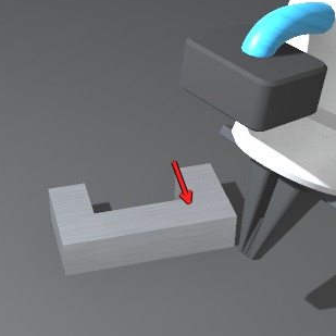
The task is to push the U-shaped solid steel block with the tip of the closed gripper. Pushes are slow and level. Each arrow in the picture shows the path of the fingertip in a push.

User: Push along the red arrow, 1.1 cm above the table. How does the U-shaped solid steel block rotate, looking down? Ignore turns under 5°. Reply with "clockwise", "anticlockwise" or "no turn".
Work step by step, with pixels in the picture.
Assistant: The push goes from (174, 162) to (188, 201).
In the picture, it goes mostly down.
The center of mass is at (142, 223).
The push's line passes right of the center of mass.
Pushing down, right of the center of mass, turns it clockwise.
Answer: clockwise
